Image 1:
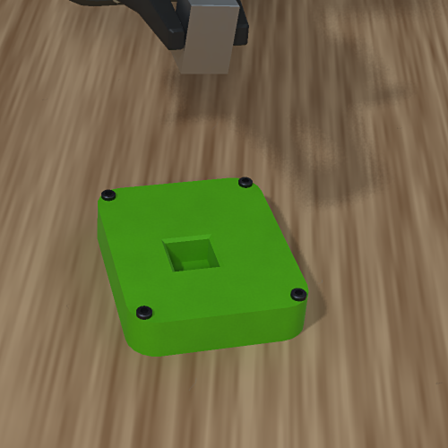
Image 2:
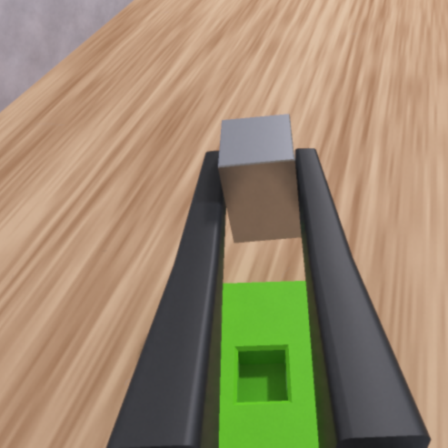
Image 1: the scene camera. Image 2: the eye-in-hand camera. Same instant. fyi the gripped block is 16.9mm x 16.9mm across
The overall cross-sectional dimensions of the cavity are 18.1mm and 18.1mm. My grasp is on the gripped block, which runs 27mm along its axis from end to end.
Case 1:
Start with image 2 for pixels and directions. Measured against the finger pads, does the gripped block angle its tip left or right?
right
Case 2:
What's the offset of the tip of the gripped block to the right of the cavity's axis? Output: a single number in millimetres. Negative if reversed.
+2.8
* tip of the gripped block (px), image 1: (198, 62)
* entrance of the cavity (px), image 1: (192, 252)
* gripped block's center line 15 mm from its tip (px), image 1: (204, 24)
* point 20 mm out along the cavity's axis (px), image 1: (195, 211)
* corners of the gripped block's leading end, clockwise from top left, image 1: (169, 50), (215, 50), (227, 74), (180, 74)
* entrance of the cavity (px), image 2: (262, 373)
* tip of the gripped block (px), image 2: (266, 214)
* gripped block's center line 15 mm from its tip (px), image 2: (260, 173)
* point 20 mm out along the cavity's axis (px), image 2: (260, 345)
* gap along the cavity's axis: 85.8 mm
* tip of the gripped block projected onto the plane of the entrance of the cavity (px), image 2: (269, 372)
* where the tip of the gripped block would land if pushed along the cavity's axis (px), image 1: (185, 253)
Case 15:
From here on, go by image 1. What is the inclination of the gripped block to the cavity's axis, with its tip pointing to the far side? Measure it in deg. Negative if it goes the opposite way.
-1
